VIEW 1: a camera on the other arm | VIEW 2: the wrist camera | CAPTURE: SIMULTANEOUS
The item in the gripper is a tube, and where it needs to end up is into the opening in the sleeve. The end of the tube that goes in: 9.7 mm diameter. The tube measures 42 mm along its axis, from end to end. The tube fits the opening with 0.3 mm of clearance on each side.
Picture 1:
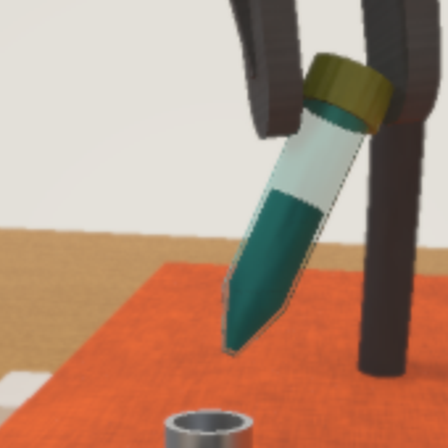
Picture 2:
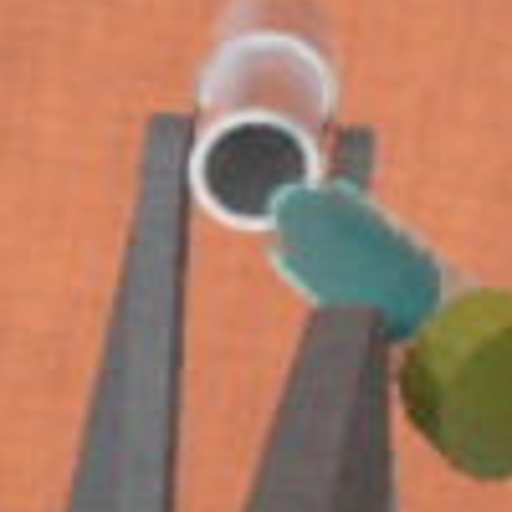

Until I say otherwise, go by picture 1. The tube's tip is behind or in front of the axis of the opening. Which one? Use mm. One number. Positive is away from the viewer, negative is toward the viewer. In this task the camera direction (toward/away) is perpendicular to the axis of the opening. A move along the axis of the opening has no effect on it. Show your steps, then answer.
Picture 1: tip at (228, 354), opening at (208, 421)
Picture 2: tip at (282, 198), opening at (255, 170)
Let g be the gap along the axis, d the offset away from picture 1's camera, and s the offset to the right in picture 1
s ≈ 2.8 mm
In picture 1 it looks 9.6 mm out along the axis: 0.96 g + 0.27 d = 9.6
In picture 2 it looks 2.2 mm out along the axis: 0.39 g - 0.92 d - 0.08 s = 2.2
Solving: g = 9.6 mm, d = 1.4 mm
Answer: 1.4
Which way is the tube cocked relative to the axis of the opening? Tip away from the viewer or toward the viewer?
toward
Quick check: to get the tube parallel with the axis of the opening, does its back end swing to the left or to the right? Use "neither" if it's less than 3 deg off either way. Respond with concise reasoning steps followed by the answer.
Tip at (228, 354)
30 mm back along its center line: (316, 158)
If it were straight, that would be at (229, 137)
The difference has a component of 88.4 px to the right
At about 7.27 px/mm, that's 88.4 / 7.27 = 12.2 mm
Its back end leans asin(12.2 / 30) = 24° that way, so its tip points to the left
Answer: left
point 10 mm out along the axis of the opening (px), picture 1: (208, 352)
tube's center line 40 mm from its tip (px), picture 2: (498, 387)
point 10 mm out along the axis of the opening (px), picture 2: (250, 212)
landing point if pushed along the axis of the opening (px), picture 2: (285, 159)
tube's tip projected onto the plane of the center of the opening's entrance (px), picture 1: (228, 418)
